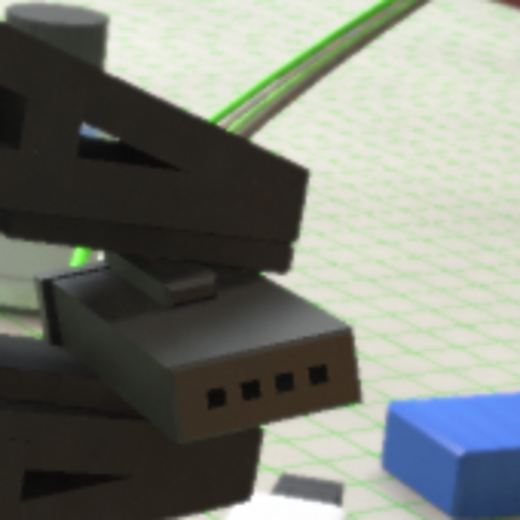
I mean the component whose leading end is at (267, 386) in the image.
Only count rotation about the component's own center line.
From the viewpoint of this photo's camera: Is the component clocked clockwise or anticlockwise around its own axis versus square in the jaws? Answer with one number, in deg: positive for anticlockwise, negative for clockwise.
19
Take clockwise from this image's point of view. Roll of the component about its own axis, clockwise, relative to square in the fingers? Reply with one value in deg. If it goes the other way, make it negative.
-19
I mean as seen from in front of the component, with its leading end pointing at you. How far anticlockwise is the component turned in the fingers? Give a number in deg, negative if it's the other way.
19
